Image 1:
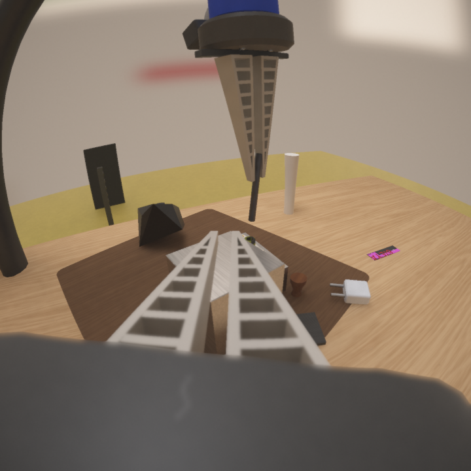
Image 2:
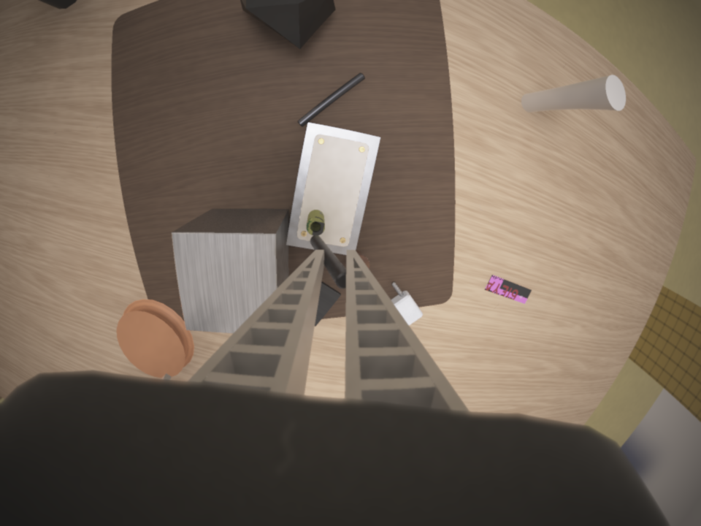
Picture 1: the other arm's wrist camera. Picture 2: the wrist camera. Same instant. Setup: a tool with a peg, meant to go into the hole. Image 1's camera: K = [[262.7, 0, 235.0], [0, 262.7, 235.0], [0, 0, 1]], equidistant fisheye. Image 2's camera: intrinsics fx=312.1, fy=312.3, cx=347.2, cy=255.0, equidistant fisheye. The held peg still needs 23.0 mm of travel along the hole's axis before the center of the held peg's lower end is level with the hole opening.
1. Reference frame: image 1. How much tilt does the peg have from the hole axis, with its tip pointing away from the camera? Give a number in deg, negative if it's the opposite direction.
-8

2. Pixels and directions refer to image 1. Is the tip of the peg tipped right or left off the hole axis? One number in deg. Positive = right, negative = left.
-6

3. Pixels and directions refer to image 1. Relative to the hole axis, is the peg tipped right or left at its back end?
Right

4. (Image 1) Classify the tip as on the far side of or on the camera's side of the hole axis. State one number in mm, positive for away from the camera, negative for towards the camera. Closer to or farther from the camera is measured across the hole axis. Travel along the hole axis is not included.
-2.2

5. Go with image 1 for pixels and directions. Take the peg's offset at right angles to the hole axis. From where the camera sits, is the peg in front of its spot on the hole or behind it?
in front

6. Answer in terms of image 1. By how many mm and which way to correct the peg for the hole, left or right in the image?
2.2 mm left

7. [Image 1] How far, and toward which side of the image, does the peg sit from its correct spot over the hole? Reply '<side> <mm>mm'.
right 2.2mm
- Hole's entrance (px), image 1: [249, 238]
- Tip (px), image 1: [251, 221]
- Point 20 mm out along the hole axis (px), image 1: [249, 222]
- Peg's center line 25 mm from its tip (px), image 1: [254, 198]
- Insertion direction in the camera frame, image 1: [0.02, 0.88, 0.48]
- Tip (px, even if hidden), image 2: [315, 240]
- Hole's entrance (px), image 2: [315, 227]
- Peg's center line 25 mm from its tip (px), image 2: [323, 251]
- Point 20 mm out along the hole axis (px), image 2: [315, 234]
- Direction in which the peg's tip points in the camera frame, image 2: [-0.26, -0.28, 0.92]
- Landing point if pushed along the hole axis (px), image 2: [315, 231]
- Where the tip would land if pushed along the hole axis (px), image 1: [251, 239]
